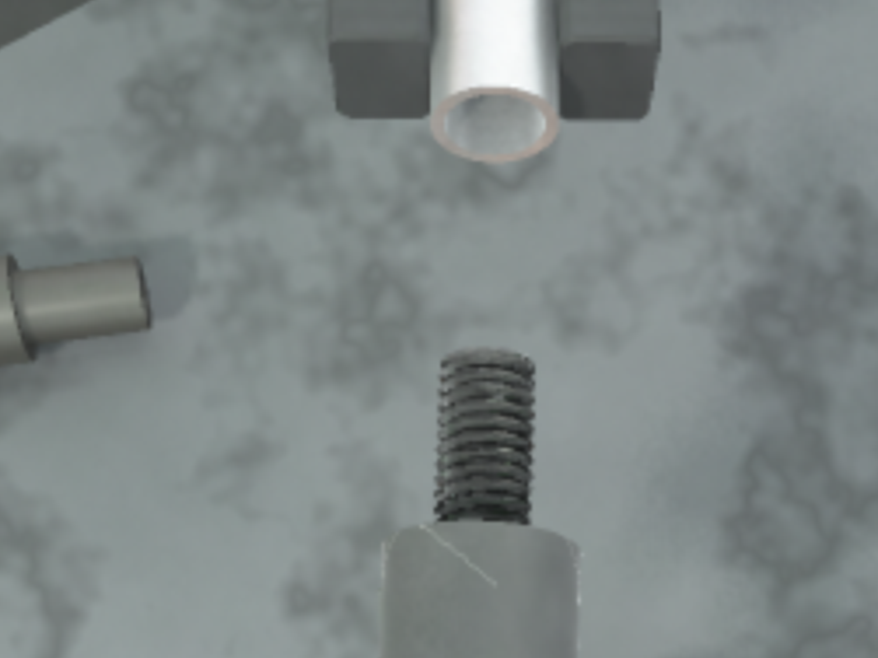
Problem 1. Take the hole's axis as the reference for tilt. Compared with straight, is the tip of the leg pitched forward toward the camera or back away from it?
The tip is pitched forward toward the camera.

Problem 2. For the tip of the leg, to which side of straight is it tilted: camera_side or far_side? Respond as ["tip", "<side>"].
["tip", "camera_side"]

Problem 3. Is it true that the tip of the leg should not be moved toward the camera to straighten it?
Yes

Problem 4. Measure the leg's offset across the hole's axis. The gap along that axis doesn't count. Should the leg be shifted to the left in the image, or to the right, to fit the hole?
It should be shifted to the right.

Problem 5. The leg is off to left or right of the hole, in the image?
Left

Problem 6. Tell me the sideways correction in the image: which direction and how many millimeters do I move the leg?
Right, 1.0 mm

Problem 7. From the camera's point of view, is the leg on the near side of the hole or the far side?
The near side.

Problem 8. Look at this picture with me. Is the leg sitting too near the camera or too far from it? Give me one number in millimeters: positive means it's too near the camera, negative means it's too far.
+3.2 mm

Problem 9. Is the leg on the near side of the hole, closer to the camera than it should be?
Yes

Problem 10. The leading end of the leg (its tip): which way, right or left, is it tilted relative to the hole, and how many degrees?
Right, 2°
